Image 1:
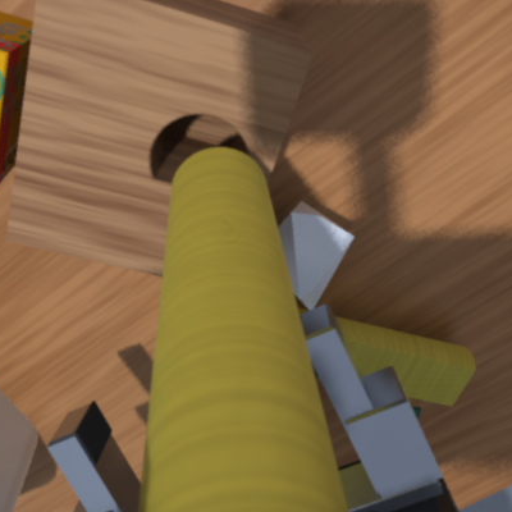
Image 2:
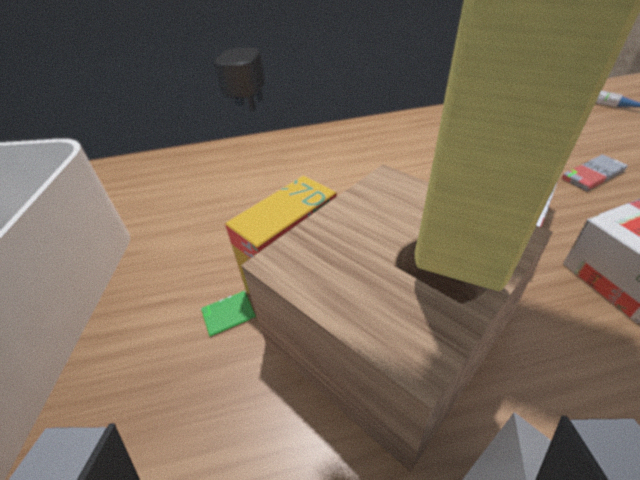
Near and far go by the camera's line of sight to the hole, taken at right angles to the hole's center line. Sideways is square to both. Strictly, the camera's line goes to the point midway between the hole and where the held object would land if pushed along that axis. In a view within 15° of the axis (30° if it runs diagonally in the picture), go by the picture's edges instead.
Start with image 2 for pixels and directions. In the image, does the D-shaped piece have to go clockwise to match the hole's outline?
Yes.
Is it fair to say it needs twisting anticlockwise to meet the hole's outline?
No
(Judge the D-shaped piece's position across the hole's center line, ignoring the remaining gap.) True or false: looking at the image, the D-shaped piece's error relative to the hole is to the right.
True
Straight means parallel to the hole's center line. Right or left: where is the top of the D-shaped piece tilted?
right
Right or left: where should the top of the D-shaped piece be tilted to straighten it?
left
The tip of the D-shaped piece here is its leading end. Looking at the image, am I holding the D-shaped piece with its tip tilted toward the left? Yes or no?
Yes
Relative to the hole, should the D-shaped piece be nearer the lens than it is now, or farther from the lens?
Farther
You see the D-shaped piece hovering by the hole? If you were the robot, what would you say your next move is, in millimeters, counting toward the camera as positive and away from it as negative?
-5.3 mm
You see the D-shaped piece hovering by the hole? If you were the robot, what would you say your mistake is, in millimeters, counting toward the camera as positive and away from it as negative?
+5.3 mm
